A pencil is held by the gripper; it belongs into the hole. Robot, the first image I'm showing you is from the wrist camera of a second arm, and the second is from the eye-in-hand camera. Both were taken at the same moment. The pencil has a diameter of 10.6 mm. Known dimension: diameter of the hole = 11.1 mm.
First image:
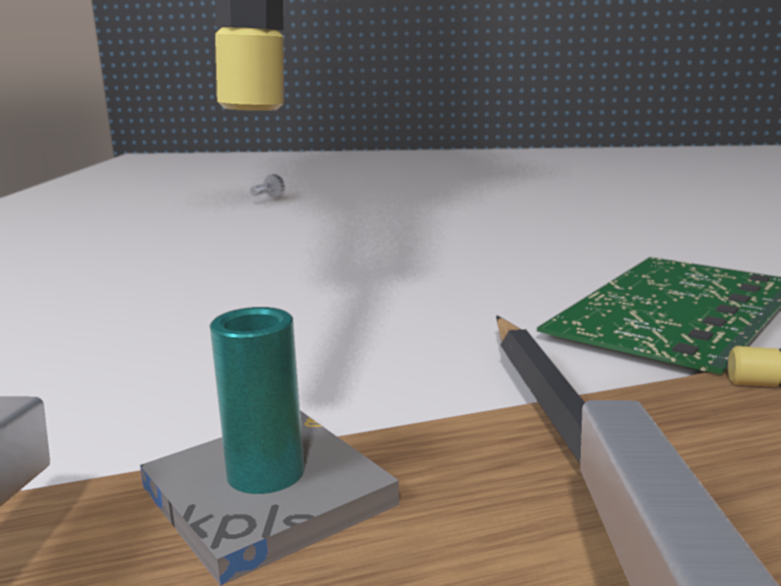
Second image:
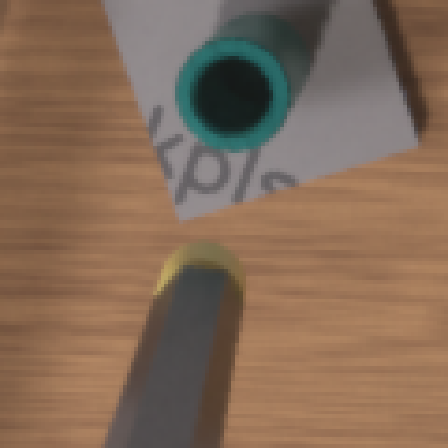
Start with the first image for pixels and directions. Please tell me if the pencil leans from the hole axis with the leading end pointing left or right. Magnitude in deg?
4 degrees left

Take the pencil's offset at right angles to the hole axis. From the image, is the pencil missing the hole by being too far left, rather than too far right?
No

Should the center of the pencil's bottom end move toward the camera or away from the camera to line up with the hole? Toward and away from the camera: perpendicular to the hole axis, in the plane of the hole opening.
away

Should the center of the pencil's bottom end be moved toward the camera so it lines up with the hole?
no
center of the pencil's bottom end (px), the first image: [250, 108]
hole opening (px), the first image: [251, 319]
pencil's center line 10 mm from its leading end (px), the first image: [249, 44]
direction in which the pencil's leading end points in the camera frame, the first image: [-0.04, 0.95, 0.30]
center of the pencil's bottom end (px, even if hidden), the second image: [204, 281]
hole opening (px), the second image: [233, 95]
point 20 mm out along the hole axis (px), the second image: [216, 116]
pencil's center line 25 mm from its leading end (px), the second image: [191, 332]
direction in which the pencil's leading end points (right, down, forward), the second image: [-0.01, -0.20, 0.98]
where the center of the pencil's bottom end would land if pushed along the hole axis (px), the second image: [242, 212]
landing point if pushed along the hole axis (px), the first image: [271, 350]
